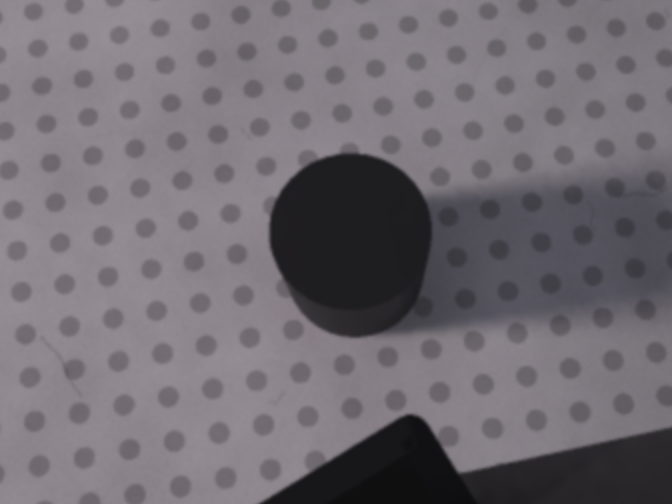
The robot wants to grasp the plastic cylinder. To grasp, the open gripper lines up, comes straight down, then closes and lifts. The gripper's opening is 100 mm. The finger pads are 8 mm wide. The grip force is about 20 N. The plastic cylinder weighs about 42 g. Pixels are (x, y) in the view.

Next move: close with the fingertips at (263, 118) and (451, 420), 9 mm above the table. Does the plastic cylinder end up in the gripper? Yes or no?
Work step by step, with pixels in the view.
Way in: clear.
The fingers overlap it by 30 mm from their tips.
Width at the pads: 38 mm
Once gripped, the pads press on it head-on.
Weight: about 42 g
Center of mass: (353, 251), 0 mm horizontally from the middle of where it's gripped
The pads can hold that.
Answer: Yes
